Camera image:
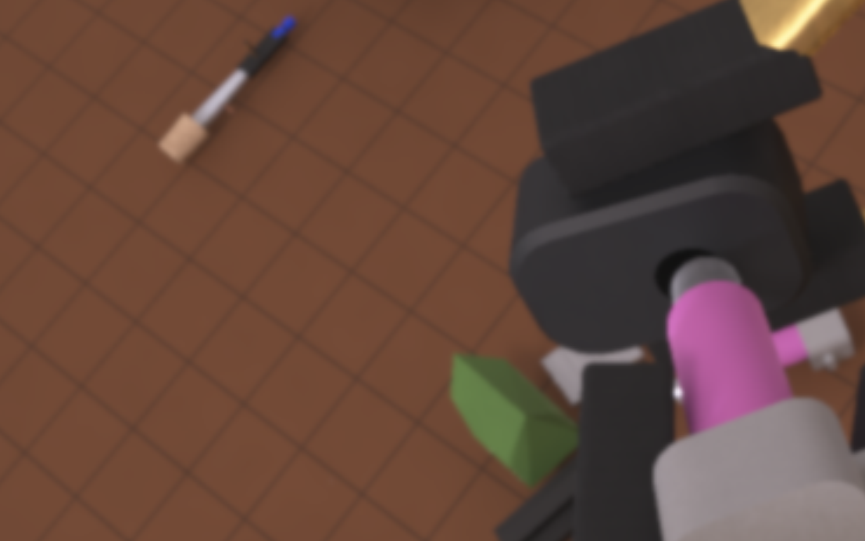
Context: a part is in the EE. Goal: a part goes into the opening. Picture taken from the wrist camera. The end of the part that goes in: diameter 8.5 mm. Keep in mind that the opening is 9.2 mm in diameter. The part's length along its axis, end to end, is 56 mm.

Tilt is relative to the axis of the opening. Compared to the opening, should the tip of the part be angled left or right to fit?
Right.
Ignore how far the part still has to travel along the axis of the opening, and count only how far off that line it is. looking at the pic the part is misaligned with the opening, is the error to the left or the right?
to the right
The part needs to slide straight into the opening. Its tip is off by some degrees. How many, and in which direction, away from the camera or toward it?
15 degrees, away from the camera.
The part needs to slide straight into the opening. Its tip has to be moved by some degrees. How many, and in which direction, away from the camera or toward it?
15 degrees, toward the camera.
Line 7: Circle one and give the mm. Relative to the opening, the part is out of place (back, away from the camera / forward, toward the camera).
Back, away from the camera, 1 mm
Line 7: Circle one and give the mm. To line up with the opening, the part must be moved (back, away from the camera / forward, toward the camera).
Forward, toward the camera, 1 mm
